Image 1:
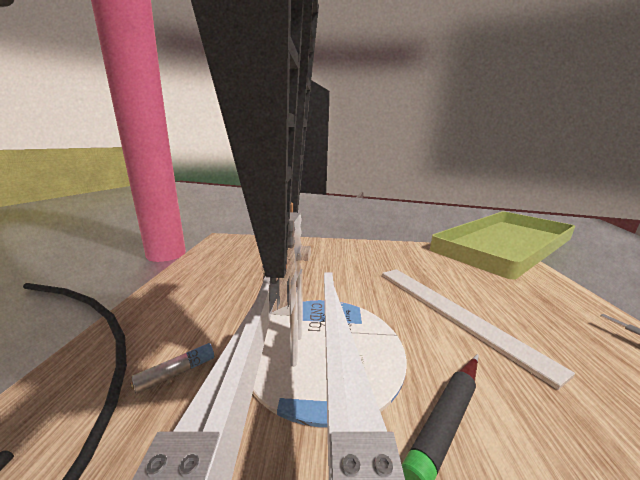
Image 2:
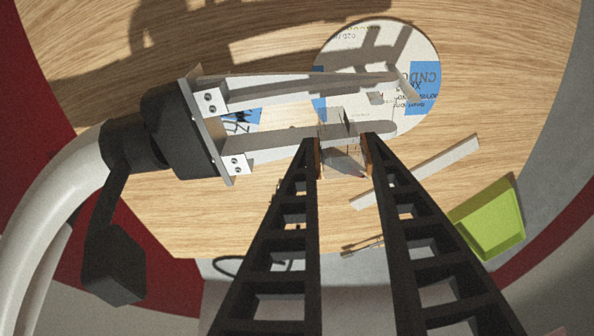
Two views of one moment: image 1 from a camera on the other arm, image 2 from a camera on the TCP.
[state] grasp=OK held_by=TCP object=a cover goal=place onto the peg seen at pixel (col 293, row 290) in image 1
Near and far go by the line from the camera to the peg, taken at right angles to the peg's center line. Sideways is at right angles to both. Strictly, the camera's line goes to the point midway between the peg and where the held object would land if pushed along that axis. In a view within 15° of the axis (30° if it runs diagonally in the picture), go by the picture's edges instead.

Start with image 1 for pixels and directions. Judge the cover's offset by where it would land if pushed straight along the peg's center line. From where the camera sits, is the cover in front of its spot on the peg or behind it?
in front

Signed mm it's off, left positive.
5.2 mm
